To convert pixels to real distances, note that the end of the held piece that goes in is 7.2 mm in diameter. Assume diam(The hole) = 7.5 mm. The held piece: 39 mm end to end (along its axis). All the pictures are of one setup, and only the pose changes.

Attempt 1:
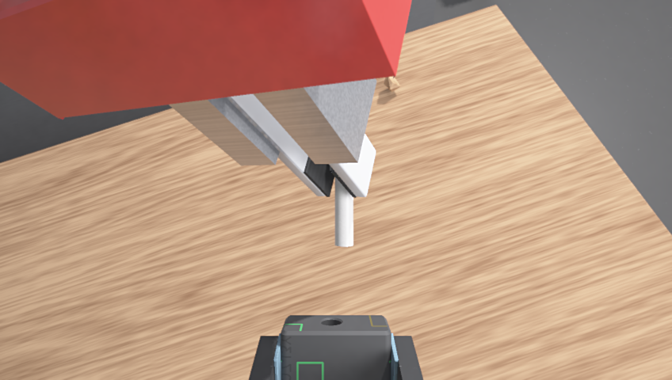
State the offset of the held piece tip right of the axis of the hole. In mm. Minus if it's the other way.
+4.8

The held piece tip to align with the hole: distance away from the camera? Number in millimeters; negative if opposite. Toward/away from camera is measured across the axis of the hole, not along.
-10.4

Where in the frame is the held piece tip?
(343, 245)

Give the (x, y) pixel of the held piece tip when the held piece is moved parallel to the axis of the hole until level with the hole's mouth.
(343, 312)

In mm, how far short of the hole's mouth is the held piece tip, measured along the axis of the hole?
26.5 mm

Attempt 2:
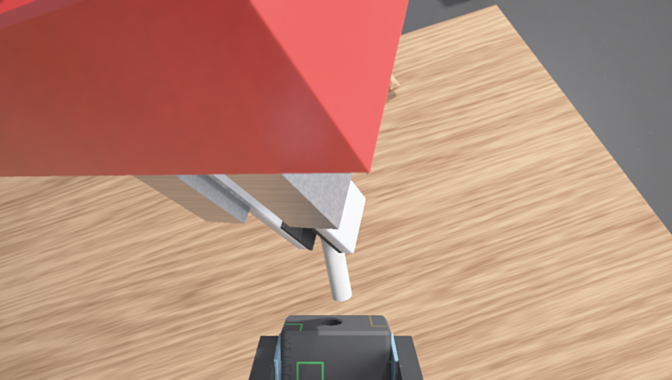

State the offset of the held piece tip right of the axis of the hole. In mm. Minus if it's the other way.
+3.8

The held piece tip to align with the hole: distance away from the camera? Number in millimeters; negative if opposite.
+0.3

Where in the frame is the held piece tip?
(341, 295)

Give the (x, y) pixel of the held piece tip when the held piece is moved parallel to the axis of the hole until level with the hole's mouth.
(341, 321)

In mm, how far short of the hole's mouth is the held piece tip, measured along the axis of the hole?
9.7 mm

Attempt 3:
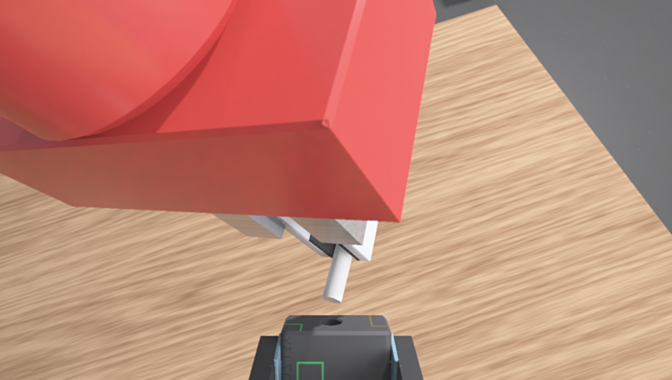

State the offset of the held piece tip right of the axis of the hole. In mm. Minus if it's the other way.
+0.1

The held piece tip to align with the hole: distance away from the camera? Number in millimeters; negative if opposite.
-0.1

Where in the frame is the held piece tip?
(331, 300)

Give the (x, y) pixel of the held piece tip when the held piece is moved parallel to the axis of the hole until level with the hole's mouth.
(331, 321)

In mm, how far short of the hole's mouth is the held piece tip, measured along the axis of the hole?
7.9 mm

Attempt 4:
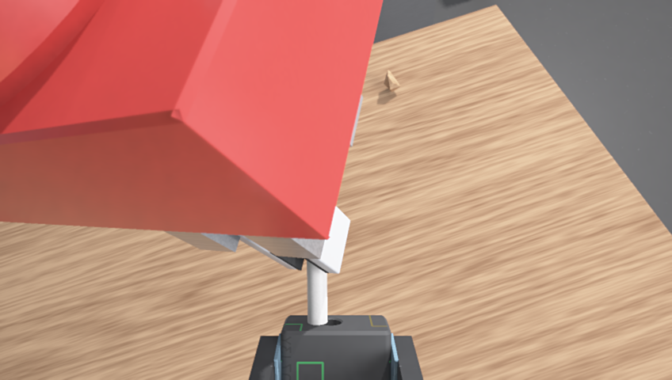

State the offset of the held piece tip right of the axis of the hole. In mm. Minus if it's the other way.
-5.0

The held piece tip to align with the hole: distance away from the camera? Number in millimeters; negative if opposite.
+0.5

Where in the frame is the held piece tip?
(317, 321)

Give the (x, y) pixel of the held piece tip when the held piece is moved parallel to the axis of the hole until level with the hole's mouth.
(317, 322)

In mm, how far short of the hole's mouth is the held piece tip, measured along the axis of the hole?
0.2 mm

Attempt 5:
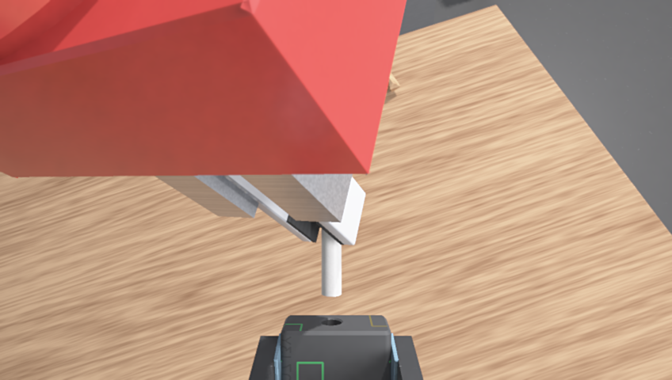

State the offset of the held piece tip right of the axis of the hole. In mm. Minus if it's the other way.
0.0

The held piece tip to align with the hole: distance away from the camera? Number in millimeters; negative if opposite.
0.0

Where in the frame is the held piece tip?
(331, 293)

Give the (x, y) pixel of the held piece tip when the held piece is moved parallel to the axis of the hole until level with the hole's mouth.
(331, 321)

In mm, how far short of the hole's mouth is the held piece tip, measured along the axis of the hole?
10.2 mm

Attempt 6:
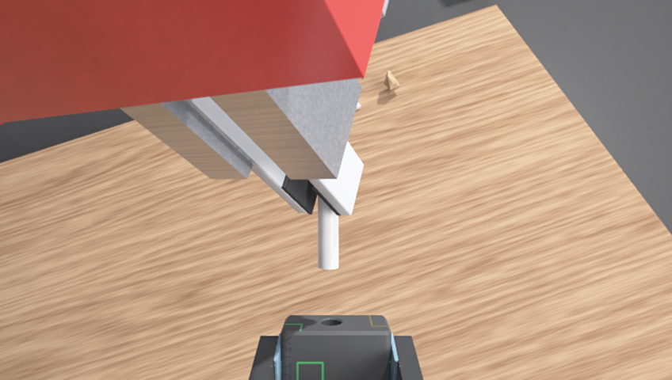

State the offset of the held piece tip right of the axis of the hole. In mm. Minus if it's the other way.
-1.2

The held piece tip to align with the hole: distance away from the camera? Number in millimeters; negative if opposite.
+3.8

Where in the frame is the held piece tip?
(328, 267)

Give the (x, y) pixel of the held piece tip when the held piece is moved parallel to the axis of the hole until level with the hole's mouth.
(328, 325)

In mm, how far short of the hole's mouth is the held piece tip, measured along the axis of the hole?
20.7 mm

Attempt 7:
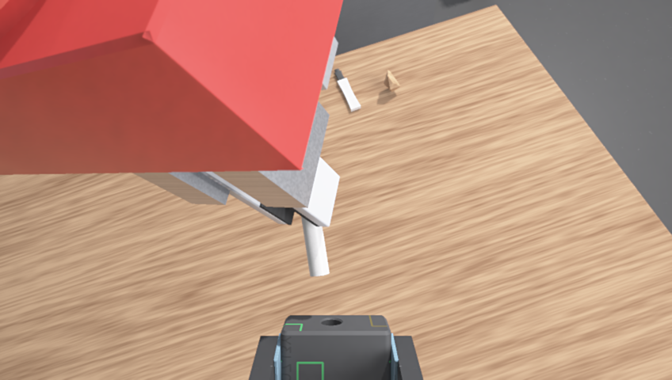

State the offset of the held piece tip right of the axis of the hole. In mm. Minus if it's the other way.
-4.3

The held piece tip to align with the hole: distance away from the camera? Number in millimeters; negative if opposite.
-2.8

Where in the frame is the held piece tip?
(319, 274)

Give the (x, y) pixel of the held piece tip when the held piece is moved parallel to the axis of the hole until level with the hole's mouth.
(319, 319)

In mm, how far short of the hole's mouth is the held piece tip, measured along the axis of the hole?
16.7 mm

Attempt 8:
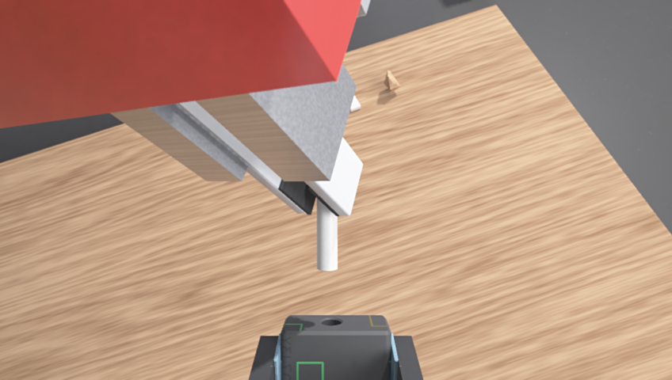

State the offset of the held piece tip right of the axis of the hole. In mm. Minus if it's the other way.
-1.5

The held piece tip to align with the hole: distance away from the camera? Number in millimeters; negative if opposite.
+5.9

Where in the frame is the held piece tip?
(327, 268)

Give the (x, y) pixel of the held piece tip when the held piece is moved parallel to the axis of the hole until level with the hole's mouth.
(327, 327)

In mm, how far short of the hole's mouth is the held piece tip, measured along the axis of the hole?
20.8 mm
